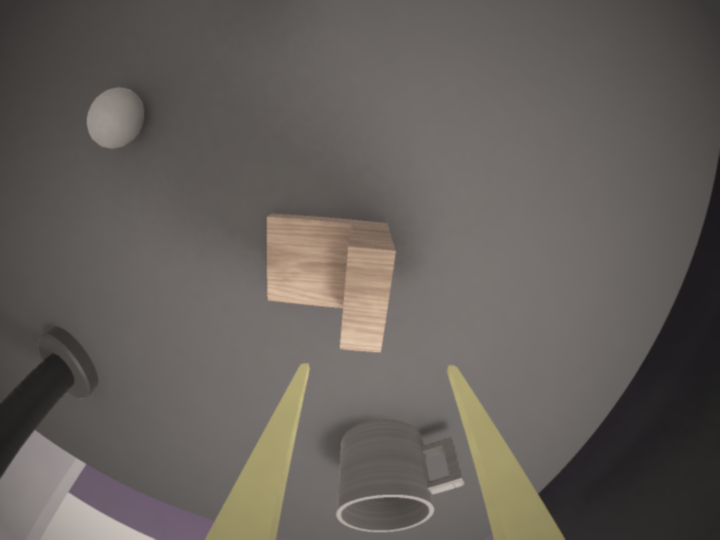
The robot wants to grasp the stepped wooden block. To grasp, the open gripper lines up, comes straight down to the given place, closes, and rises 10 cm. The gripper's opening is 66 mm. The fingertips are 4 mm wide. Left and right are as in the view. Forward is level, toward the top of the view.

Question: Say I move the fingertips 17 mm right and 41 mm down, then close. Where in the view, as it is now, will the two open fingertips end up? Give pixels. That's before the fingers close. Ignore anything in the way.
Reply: (349, 322) and (460, 323)

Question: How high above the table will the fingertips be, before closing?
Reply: 35 mm

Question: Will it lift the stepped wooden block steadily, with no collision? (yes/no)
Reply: no
